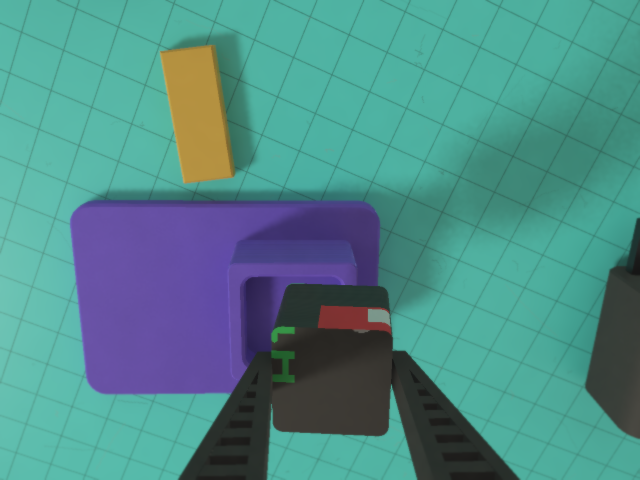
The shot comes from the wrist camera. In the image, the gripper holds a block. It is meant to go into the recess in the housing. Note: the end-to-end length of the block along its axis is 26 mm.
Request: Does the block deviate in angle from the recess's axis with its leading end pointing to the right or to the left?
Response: right
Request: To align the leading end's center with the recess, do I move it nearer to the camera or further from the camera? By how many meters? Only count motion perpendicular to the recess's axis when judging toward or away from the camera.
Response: further, 0.0059 m
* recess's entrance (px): (292, 323)
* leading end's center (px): (335, 332)
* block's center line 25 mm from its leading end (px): (331, 380)
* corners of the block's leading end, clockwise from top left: (284, 283), (388, 286), (384, 379), (285, 375)
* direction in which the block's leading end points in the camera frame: [0.06, -0.30, 0.95]
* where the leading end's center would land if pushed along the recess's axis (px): (331, 302)
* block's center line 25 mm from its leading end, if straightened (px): (342, 379)
